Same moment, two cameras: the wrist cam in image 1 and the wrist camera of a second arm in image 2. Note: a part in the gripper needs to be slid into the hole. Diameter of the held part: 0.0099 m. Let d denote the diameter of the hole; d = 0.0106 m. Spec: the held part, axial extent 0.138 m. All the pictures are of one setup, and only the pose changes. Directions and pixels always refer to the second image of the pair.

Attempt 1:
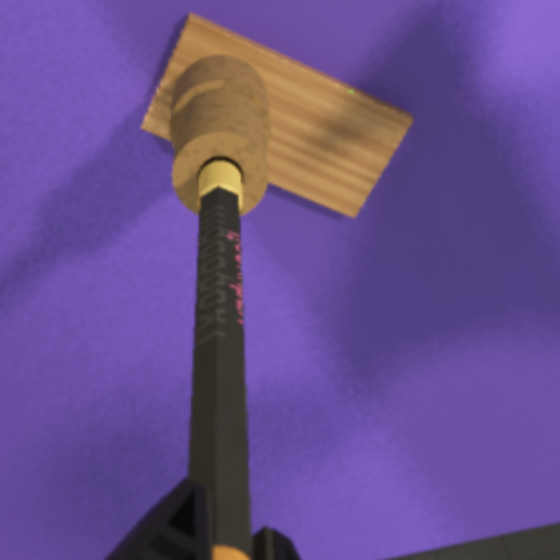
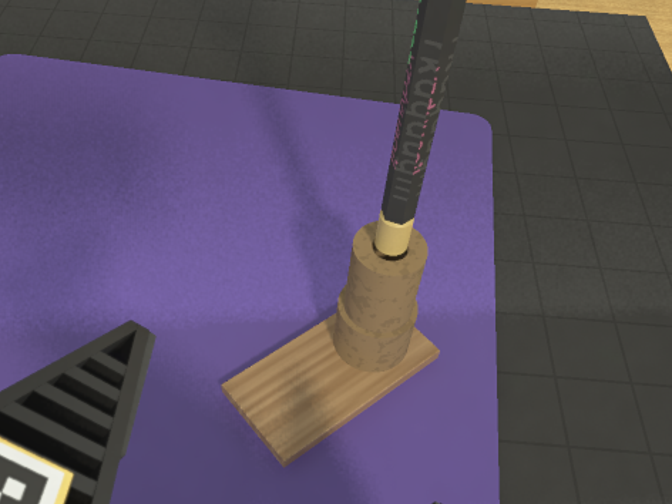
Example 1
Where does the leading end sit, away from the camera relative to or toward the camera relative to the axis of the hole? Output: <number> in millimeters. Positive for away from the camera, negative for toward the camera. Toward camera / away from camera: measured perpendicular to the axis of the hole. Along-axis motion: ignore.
0.0

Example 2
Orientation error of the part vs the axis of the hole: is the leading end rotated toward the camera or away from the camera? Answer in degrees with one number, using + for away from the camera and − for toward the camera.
0

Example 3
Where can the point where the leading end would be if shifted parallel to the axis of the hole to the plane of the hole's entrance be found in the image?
(390, 246)

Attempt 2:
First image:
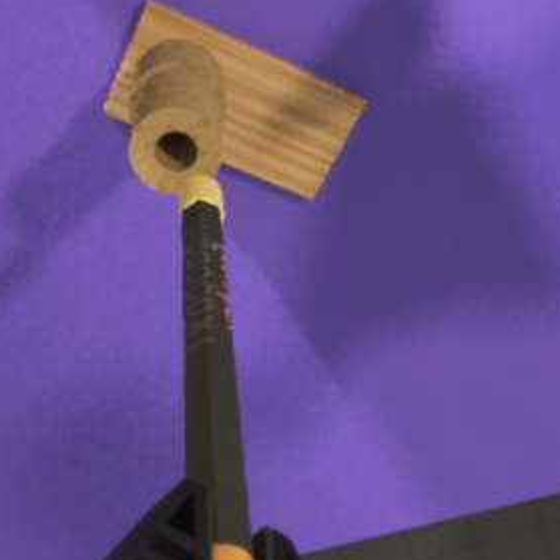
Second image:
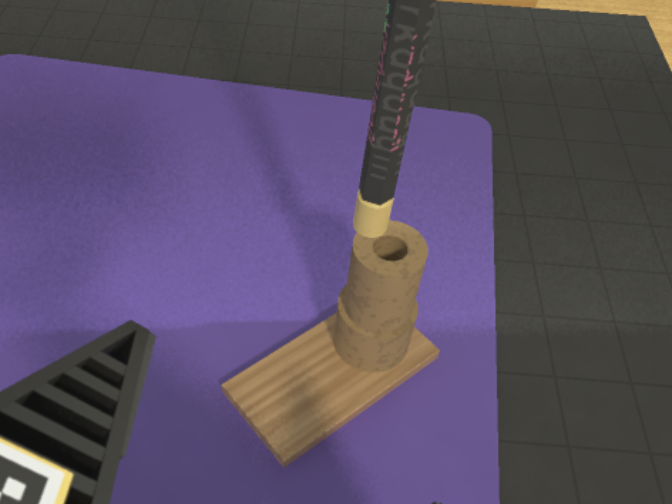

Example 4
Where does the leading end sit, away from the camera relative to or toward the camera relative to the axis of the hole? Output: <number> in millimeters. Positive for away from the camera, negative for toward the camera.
-4.4

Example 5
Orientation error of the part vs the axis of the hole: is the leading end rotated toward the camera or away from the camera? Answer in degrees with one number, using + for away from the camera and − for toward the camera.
1

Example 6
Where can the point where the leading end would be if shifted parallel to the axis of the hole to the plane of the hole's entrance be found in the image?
(365, 253)

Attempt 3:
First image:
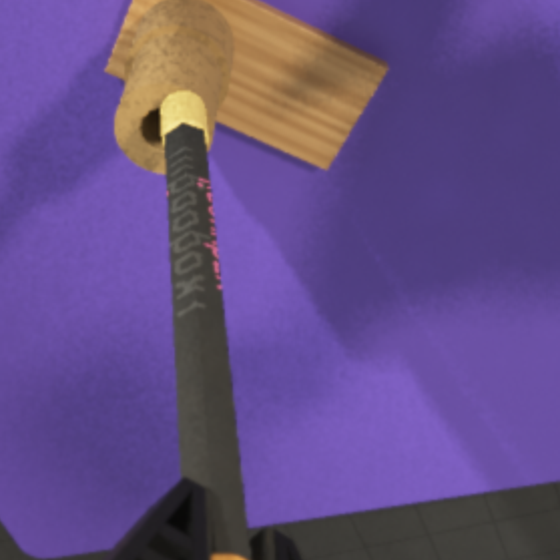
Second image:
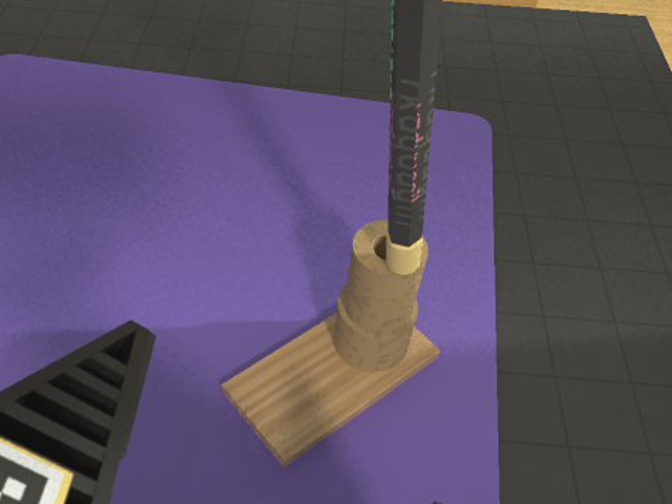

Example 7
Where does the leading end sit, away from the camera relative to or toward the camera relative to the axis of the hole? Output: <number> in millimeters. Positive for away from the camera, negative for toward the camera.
-5.9

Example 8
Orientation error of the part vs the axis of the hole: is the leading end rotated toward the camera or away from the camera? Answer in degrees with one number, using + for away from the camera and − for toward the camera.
7

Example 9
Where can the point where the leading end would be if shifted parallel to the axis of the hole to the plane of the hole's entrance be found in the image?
(402, 264)

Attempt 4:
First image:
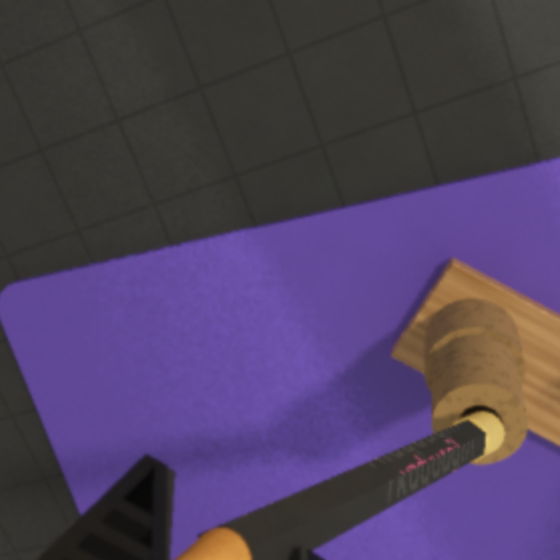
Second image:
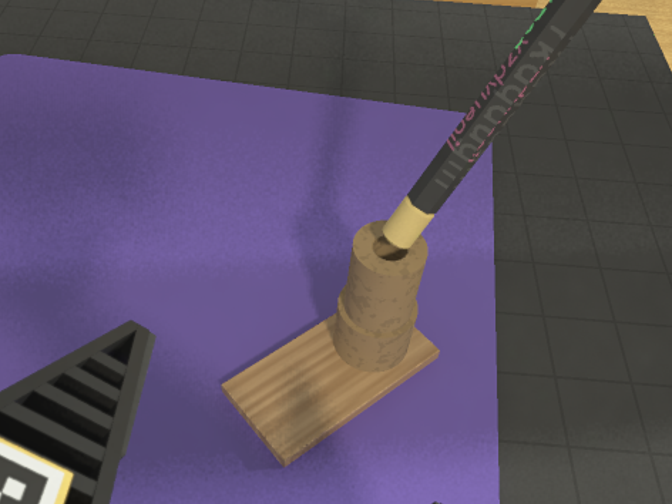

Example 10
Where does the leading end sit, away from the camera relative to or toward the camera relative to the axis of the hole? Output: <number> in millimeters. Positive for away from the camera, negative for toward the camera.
-1.2

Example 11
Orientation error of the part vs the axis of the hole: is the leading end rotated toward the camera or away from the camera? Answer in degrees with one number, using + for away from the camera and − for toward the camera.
-18

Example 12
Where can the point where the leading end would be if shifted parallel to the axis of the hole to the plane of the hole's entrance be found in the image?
(392, 250)
